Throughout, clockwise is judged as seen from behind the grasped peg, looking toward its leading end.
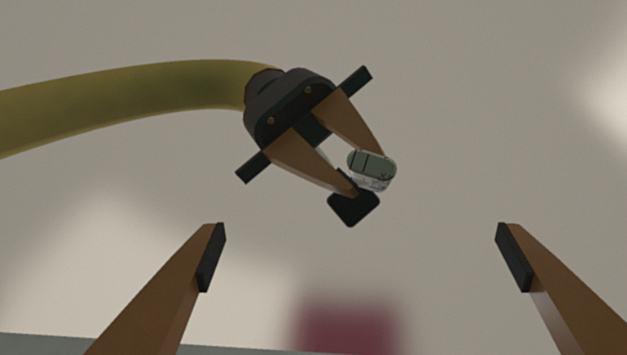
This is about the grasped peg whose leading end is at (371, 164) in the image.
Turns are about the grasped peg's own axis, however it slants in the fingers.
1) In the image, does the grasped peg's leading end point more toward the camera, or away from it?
Toward

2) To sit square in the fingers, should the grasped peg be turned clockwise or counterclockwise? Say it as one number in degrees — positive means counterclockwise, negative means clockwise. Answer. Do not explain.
31.5
